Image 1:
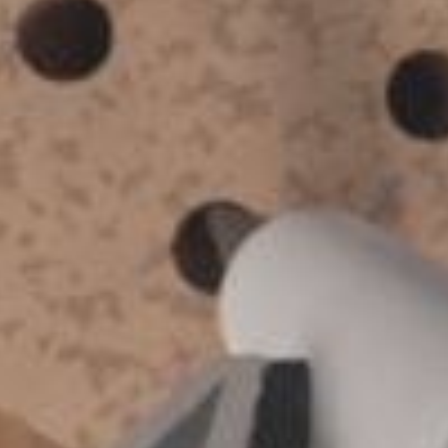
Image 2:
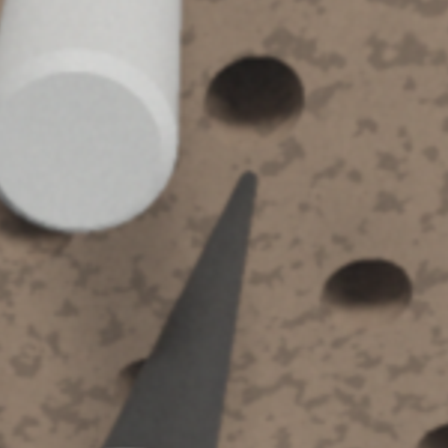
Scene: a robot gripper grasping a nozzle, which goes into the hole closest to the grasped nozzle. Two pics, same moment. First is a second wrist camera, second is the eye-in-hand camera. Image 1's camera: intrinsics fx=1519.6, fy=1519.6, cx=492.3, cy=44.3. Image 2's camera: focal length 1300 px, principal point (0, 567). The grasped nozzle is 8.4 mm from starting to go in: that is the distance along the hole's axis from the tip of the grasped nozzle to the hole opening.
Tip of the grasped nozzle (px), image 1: (216, 215)
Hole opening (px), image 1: (219, 248)
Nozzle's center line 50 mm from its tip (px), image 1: (301, 290)
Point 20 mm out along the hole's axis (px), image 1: (209, 267)
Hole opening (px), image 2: (253, 102)
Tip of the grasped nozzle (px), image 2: (248, 179)
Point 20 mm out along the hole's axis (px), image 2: (259, 205)
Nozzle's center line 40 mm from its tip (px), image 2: (176, 403)
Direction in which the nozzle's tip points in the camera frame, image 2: [0.29, -0.69, 0.67]
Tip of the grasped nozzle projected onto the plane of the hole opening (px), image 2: (247, 138)
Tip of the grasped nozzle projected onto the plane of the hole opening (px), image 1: (220, 209)
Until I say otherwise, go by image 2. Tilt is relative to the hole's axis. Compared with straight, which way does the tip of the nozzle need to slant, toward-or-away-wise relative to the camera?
Toward the camera
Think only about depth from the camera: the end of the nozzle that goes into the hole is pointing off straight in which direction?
Away from the camera
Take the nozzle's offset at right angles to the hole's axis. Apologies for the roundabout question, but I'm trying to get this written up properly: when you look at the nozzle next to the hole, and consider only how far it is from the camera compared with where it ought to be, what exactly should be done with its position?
Move it closer to the camera
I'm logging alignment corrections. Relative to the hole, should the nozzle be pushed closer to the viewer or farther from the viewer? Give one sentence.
It should be pushed closer to the viewer.
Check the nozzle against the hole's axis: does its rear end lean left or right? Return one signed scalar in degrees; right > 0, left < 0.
-10
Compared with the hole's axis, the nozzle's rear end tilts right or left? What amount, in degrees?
Left, 10°
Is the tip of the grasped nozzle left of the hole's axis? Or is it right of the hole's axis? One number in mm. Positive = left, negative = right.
1
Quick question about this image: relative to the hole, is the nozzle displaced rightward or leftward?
It's displaced leftward.
